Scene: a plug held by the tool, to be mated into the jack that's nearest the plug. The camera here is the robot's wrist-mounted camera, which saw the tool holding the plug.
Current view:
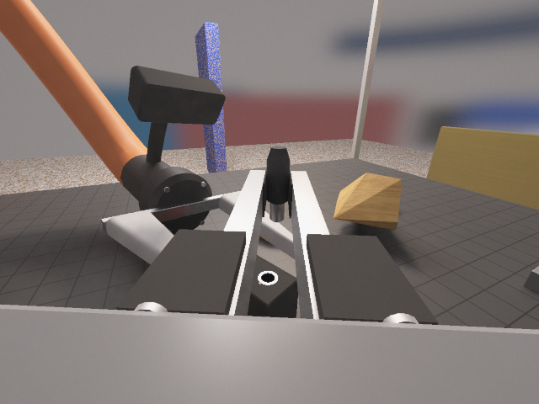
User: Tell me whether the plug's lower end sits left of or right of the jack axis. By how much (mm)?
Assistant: Right, 5.0 mm
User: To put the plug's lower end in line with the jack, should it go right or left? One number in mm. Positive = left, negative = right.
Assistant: 5.0
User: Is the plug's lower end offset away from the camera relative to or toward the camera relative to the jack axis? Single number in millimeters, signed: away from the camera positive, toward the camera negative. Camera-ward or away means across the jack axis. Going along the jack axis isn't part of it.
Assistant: 2.8
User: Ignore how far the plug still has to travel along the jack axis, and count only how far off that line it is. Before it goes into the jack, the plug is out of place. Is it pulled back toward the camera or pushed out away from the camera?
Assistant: Pushed out
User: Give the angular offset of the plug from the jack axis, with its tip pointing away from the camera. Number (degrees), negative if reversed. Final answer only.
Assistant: 0
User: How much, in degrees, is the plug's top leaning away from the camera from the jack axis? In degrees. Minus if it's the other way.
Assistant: 0
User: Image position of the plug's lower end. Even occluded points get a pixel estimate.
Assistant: [276, 220]
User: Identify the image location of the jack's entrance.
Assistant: [268, 277]
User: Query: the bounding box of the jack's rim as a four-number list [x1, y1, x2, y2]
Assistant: [260, 272, 275, 282]
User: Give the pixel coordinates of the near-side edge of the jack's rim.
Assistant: [267, 282]
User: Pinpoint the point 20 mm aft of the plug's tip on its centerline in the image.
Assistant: [277, 190]
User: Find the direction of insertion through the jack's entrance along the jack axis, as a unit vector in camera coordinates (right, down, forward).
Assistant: [-0.01, 0.92, 0.39]
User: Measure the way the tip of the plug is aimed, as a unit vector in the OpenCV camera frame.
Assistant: [-0.01, 0.92, 0.39]
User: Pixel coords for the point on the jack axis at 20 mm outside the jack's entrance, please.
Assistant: [268, 253]
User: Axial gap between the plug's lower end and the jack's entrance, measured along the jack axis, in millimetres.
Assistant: 43.5 mm
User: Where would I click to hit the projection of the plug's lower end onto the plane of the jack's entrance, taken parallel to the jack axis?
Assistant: [275, 275]
